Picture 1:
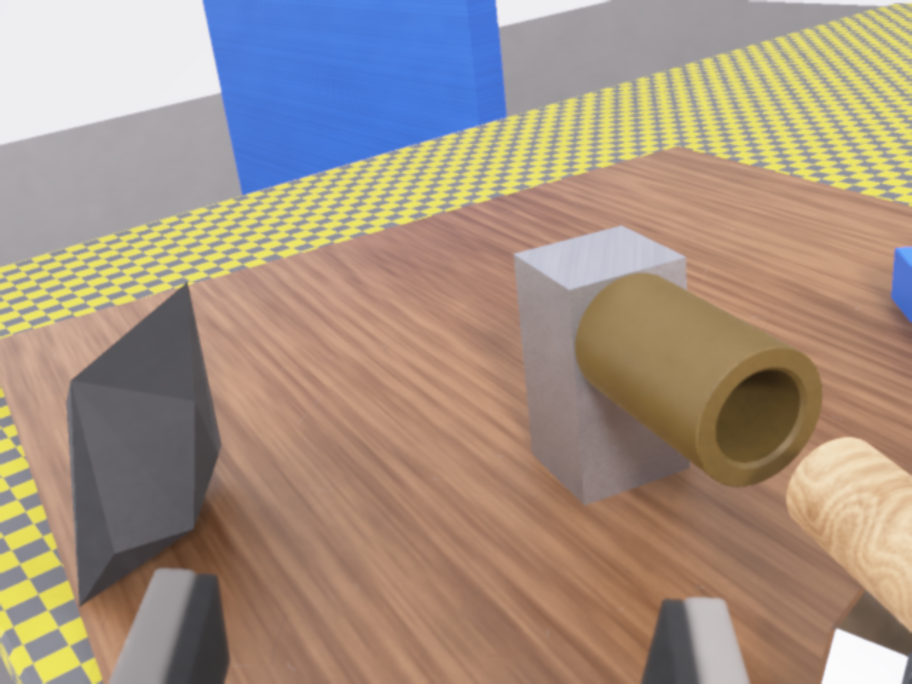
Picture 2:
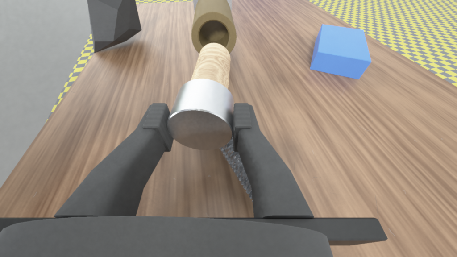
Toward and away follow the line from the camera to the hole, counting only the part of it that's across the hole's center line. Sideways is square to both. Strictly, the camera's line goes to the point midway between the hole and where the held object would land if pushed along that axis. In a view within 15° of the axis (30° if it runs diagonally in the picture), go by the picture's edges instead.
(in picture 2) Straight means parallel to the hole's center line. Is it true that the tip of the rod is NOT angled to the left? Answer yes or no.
yes

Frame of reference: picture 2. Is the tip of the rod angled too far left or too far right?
Too far right

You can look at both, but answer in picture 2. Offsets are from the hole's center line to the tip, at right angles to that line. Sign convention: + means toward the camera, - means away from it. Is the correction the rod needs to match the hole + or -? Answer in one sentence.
The correction is +.

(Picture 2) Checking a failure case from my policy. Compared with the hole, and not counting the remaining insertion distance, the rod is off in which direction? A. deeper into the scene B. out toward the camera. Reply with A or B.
A

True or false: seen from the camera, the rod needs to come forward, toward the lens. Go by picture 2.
True
